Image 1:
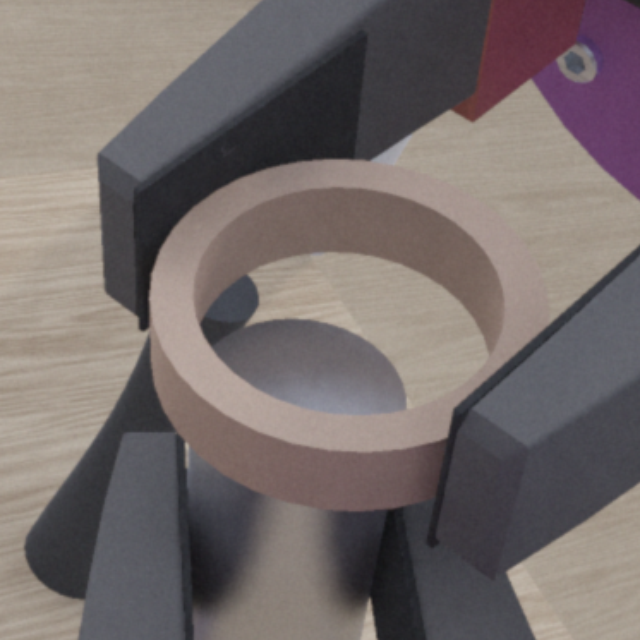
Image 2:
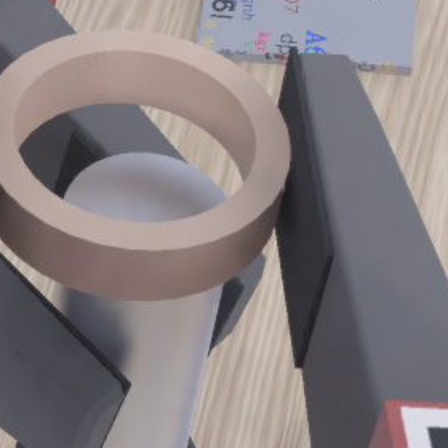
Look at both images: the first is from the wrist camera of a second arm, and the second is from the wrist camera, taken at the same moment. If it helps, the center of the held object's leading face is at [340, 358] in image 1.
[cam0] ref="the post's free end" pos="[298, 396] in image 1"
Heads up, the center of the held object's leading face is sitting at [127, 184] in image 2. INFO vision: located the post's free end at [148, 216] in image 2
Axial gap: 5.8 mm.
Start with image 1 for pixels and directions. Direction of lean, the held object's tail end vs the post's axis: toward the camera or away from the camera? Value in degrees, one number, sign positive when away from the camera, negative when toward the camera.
-2

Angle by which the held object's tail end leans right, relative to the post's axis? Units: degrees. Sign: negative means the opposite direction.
-1

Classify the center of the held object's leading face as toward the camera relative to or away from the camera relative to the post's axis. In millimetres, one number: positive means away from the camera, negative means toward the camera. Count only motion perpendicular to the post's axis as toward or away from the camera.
-1

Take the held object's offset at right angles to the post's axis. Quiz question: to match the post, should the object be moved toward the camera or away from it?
Away from it

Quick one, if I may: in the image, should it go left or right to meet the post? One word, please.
left

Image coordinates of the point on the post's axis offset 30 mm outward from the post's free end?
[335, 96]

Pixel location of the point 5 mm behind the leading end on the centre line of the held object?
[345, 314]

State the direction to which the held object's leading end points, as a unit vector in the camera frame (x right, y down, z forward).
[0.03, 0.64, 0.77]

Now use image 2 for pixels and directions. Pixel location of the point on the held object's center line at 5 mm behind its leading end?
[132, 147]

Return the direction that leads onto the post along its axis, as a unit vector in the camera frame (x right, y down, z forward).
[-0.03, 0.73, 0.68]

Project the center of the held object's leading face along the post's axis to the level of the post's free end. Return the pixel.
[121, 223]

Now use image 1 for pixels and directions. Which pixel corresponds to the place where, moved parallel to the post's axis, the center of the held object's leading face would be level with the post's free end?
[333, 408]
